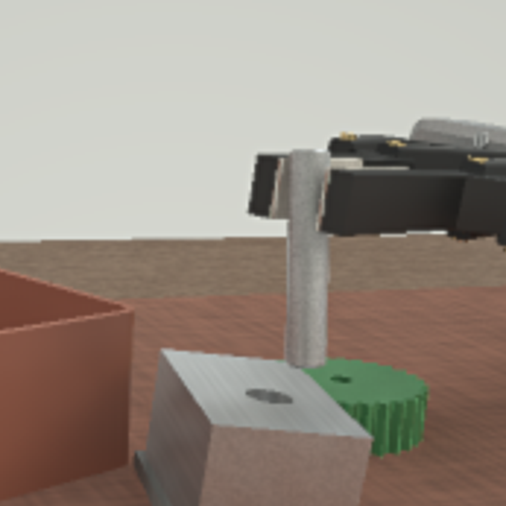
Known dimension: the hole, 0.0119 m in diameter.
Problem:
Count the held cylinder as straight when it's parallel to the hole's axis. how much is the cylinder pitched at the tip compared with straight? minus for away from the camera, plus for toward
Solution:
+6°
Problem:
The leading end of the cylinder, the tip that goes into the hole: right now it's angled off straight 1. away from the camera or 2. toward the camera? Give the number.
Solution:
2
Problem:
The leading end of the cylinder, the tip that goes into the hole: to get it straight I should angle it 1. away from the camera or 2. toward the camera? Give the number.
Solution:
1
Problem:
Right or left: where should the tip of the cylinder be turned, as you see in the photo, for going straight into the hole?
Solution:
left
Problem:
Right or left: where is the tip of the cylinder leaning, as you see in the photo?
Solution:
right
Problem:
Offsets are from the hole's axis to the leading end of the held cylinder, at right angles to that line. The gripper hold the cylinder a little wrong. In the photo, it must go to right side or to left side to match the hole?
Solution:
Left side
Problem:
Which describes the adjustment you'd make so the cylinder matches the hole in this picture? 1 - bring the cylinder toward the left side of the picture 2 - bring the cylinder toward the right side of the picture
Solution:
1
